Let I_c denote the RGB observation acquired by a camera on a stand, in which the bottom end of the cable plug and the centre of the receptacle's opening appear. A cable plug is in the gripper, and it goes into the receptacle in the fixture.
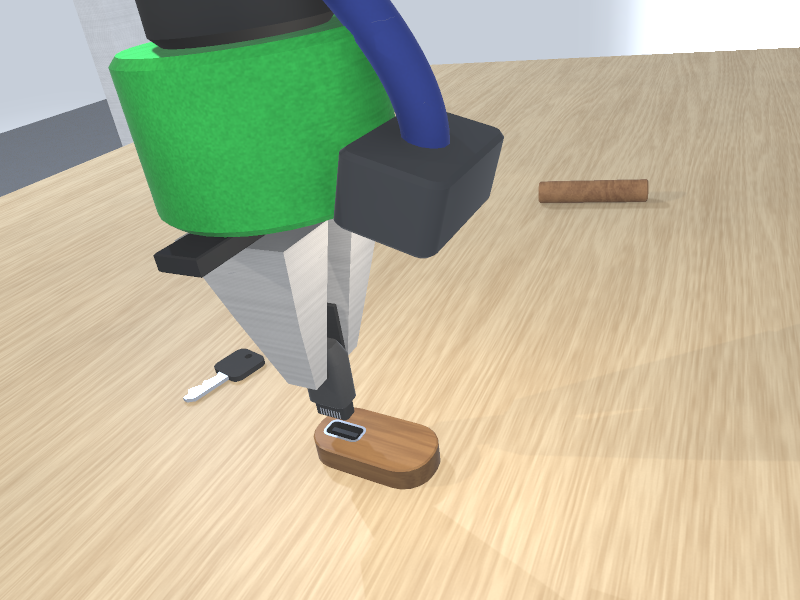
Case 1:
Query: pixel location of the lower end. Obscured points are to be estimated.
(336, 411)

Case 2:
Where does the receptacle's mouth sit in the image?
(344, 430)

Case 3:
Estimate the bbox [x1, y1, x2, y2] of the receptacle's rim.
[324, 420, 365, 441]

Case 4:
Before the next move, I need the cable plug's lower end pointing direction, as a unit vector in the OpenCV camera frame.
[0.11, 0.85, 0.52]

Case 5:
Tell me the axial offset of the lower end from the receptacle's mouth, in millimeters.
9.0 mm

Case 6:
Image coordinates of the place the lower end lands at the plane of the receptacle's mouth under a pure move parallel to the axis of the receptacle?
(339, 428)

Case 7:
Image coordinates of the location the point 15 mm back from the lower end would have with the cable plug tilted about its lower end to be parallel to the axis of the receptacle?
(329, 382)

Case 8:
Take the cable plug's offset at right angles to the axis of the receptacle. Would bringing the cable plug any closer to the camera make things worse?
No

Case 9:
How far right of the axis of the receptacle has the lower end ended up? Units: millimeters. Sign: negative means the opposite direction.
-1.9

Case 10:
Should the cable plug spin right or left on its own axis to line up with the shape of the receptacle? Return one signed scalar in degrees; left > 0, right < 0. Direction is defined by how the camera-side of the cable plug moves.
2

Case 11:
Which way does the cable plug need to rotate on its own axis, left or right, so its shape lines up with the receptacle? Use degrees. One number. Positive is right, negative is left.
-2
